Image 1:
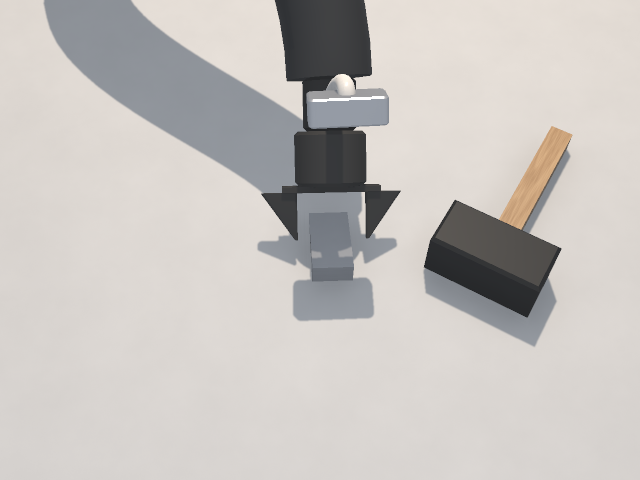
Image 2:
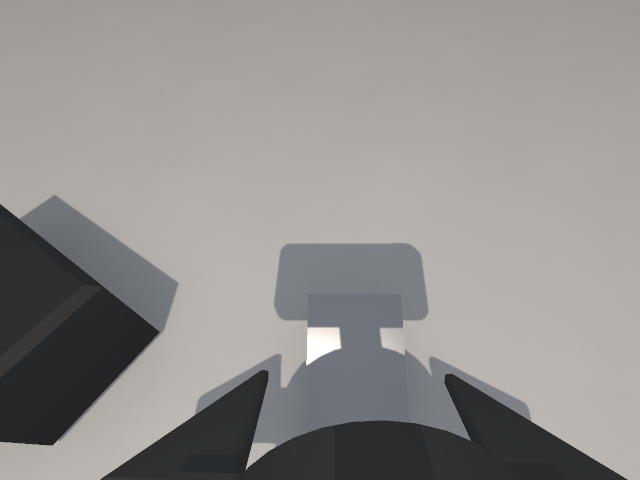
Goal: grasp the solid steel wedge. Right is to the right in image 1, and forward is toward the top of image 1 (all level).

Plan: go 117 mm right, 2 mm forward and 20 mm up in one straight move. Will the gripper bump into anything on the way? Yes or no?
Yes
